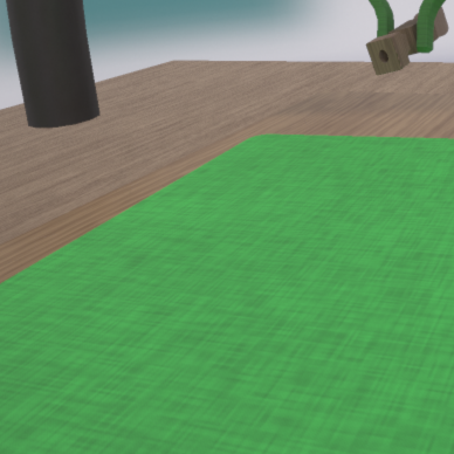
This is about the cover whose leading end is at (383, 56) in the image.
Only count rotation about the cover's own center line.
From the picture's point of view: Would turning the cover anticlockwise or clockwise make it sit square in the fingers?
clockwise

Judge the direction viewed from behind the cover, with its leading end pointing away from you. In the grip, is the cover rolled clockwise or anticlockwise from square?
clockwise

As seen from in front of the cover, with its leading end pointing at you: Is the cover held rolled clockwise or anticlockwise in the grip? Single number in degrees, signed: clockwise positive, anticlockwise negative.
-13
